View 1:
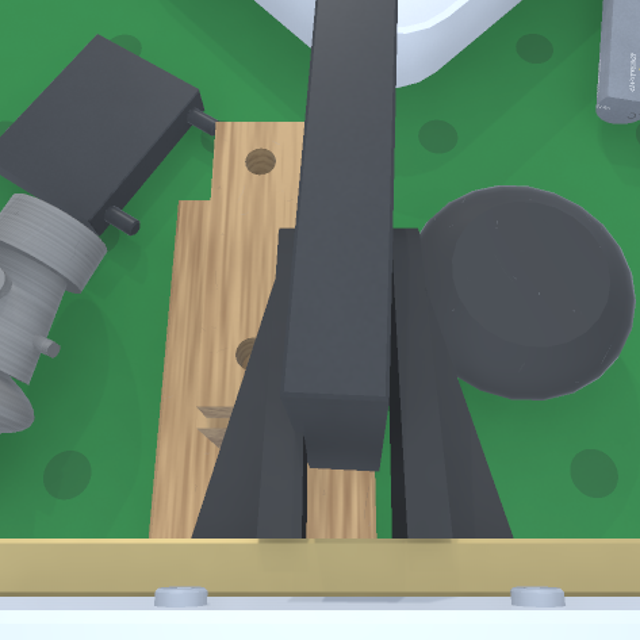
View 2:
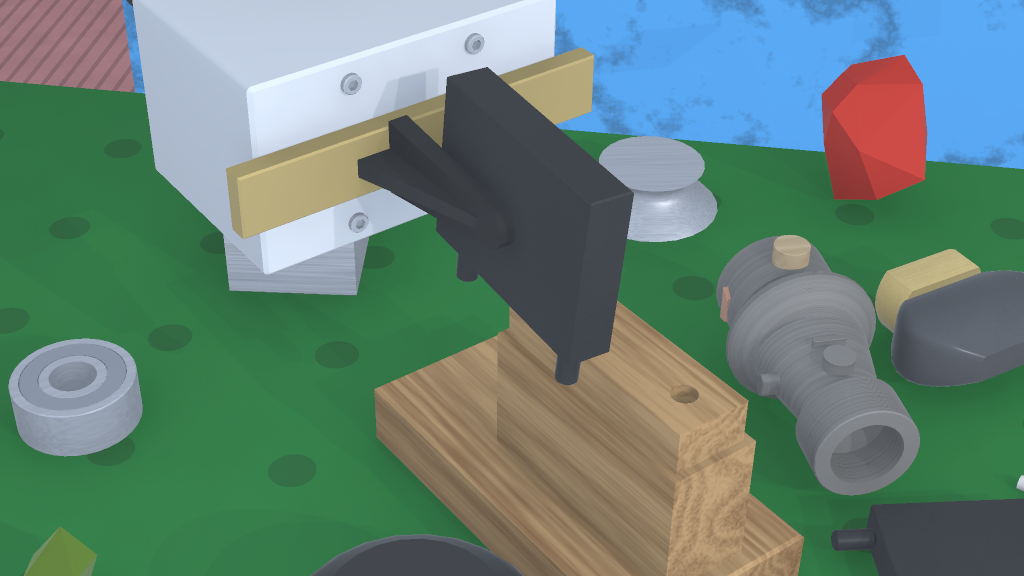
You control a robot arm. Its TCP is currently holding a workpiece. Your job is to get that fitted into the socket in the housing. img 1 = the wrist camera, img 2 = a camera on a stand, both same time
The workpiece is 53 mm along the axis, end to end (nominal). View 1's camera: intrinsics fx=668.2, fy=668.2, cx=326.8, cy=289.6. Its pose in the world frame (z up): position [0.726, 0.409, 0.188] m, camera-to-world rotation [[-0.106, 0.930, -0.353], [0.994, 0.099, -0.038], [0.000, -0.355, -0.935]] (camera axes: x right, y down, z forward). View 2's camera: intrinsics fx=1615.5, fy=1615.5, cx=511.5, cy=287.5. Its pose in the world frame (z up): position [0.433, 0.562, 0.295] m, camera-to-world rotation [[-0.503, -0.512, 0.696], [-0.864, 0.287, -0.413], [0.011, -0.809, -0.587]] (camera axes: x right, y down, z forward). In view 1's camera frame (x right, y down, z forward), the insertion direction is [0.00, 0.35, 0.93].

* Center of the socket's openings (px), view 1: (256, 252)
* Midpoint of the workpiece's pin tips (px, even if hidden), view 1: (353, 327)
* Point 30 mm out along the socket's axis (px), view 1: (238, 175)
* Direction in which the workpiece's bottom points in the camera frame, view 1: [0.05, 0.41, 0.91]
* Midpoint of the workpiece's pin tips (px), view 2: (514, 326)
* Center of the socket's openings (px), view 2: (624, 346)
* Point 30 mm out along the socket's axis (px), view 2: (631, 239)
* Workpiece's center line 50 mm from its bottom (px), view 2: (535, 142)
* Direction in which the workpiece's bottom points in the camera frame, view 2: [-0.09, 0.79, 0.60]
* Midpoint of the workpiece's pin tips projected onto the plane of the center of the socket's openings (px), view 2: (514, 338)
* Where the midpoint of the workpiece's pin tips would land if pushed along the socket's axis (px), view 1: (352, 333)
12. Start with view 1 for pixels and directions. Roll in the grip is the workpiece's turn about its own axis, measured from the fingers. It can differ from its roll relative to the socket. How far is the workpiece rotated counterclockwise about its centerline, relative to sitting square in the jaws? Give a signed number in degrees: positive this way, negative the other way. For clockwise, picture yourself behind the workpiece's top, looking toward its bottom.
-3
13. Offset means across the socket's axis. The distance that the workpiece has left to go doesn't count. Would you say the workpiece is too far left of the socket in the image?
No
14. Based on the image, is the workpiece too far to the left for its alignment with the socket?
No
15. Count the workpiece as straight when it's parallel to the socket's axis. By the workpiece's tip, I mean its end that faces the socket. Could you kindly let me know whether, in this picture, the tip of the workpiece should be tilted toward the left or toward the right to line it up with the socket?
The tip should be tilted toward the left.
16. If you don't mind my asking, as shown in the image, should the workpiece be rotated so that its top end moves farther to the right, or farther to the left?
Its top end should move 2° farther to the right.
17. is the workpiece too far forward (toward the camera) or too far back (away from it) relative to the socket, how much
too far forward, 18.8 mm
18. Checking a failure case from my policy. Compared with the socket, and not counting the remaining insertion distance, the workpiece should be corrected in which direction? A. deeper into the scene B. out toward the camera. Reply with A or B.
A
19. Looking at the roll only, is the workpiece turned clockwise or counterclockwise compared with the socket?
Clockwise
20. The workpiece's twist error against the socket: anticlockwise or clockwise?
The twist error is clockwise.
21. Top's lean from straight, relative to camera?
4° away from the camera.
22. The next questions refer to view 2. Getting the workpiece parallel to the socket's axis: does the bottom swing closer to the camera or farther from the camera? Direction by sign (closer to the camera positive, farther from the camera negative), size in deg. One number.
+1
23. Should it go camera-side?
Yes.
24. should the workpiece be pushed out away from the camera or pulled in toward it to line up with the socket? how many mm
pulled in toward the camera, 1.1 mm
